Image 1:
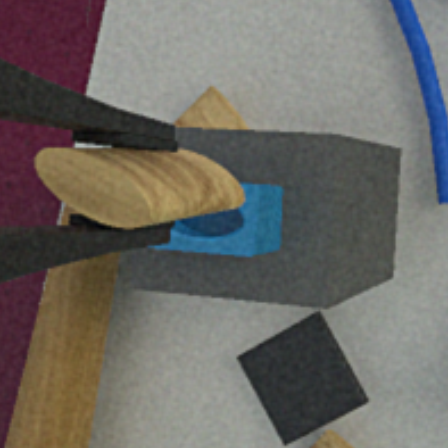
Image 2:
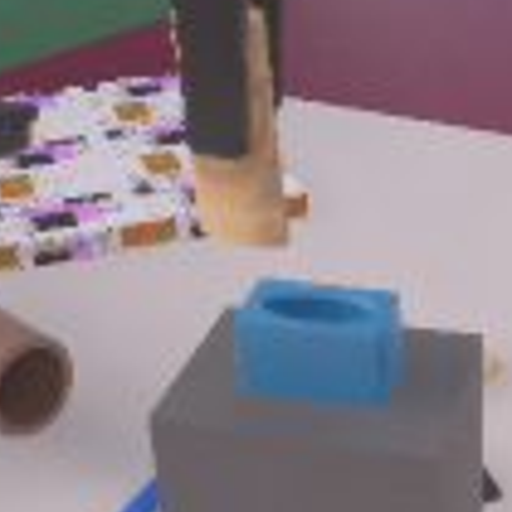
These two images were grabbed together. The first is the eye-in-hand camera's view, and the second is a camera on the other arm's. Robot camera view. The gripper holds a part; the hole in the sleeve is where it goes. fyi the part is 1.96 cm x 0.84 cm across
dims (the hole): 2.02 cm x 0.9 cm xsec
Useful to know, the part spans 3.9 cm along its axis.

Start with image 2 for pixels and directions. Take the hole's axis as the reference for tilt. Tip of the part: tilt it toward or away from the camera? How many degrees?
Away, 4°
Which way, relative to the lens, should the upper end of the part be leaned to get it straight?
Toward the lens
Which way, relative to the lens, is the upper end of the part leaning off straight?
Away from the lens
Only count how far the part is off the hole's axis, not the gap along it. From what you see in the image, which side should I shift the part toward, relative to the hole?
The right
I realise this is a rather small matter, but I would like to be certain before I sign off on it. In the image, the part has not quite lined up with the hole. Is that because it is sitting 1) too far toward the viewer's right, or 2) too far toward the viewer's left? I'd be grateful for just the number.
2
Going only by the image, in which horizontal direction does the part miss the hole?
Leftward
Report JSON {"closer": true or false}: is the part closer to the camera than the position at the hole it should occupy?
{"closer": true}
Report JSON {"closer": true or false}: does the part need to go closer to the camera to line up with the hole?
{"closer": false}
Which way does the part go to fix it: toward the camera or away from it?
Away from the camera, 4.9 mm.
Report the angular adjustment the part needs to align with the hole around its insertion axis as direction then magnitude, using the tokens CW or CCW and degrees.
CCW 24
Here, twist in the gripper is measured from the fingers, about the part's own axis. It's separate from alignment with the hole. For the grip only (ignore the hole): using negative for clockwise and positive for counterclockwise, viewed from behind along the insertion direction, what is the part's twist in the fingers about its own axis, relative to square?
-24°
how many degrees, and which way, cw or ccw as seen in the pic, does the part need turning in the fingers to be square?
24° ccw
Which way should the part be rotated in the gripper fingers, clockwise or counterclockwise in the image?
Counterclockwise
